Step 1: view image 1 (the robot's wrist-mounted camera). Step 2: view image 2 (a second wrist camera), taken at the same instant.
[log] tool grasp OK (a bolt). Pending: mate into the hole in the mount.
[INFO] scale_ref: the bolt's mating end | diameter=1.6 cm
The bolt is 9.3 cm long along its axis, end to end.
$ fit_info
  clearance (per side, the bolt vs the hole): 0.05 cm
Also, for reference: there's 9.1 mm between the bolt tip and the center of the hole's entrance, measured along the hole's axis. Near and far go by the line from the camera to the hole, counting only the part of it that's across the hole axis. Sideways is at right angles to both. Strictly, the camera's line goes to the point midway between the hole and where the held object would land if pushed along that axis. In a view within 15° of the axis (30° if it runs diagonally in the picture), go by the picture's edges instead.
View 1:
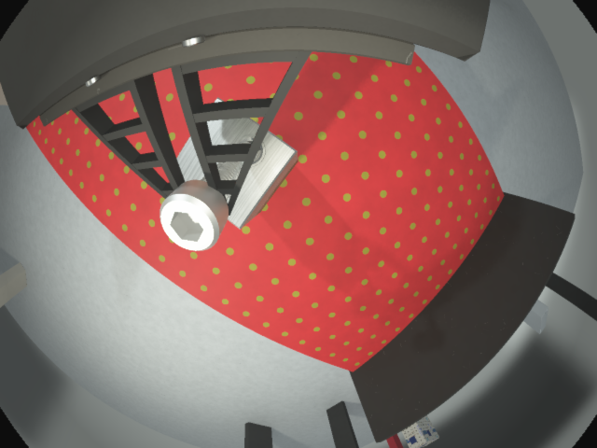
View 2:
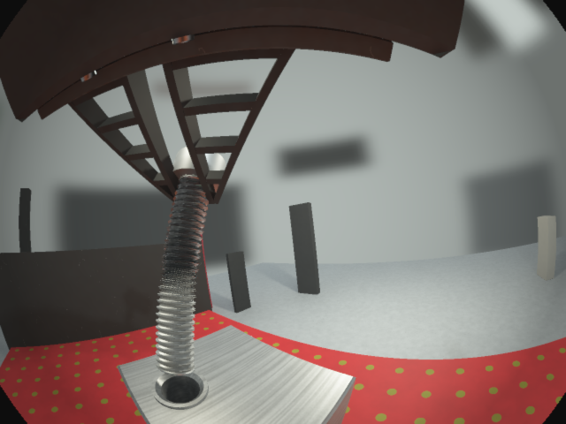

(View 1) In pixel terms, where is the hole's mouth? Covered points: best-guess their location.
(249, 151)
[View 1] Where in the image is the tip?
(246, 152)
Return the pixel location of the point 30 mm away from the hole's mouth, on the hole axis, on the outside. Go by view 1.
(238, 145)
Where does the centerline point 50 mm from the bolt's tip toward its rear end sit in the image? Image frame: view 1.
(223, 179)
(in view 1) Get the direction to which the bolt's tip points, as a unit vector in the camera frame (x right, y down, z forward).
[0.02, -0.56, 0.83]
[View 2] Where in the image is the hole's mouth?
(179, 385)
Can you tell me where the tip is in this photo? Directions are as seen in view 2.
(175, 368)
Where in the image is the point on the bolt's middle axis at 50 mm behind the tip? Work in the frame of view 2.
(182, 248)
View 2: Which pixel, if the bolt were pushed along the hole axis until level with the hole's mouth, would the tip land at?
(180, 383)
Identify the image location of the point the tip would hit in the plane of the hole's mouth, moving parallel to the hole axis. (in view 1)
(249, 153)
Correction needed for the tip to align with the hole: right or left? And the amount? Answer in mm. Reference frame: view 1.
0.0 mm
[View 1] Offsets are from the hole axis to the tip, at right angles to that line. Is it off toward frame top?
No
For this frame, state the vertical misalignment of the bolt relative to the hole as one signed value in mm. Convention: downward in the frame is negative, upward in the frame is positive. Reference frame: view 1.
-1.7 mm
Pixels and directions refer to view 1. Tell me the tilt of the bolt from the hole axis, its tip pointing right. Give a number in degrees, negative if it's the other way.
1.6
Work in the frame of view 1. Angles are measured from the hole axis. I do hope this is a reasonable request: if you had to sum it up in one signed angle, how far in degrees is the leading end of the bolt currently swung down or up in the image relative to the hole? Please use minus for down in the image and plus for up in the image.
+22.9°
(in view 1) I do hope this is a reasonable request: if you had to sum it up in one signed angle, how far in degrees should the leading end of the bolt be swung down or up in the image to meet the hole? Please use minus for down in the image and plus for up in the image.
-22.9°
